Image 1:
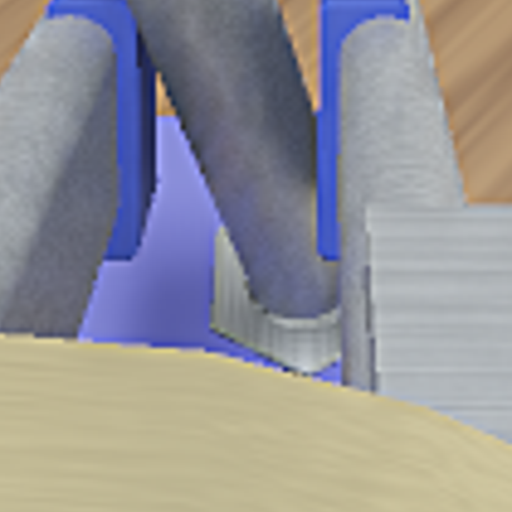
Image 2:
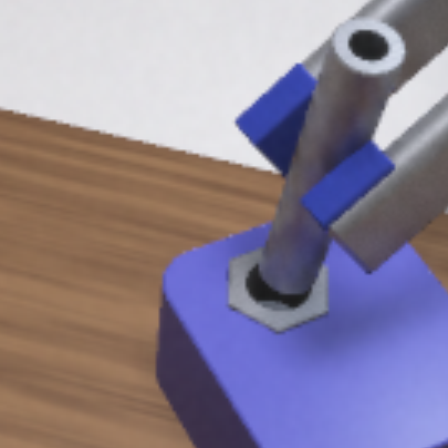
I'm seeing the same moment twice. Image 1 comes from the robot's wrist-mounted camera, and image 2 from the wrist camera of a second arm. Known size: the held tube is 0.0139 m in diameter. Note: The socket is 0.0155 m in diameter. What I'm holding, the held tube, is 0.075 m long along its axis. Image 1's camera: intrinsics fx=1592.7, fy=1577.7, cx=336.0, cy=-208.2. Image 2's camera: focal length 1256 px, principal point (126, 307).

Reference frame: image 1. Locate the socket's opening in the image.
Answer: (308, 271)
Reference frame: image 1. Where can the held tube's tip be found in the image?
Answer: (305, 266)
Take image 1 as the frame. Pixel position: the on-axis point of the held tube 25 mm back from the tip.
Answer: (259, 146)
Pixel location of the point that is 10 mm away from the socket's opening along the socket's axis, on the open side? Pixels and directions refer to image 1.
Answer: (302, 226)
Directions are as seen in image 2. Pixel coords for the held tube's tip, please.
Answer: (288, 268)
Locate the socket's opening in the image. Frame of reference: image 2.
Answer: (278, 284)
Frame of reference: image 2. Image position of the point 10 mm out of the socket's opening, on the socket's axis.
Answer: (283, 257)
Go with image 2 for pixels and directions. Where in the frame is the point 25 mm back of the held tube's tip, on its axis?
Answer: (311, 206)
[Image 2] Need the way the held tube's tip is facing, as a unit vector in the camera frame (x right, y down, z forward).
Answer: [-0.08, 0.51, 0.86]
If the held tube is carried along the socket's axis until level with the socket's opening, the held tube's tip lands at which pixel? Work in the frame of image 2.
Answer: (286, 281)
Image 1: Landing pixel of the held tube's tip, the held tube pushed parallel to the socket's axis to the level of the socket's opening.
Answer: (308, 287)
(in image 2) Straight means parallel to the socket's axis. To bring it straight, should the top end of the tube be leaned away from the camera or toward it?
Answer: Lean it 5 degrees away from the camera.
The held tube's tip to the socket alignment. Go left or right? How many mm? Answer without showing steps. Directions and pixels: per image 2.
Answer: 2 mm left
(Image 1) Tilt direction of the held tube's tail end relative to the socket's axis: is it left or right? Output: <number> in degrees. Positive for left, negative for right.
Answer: 7
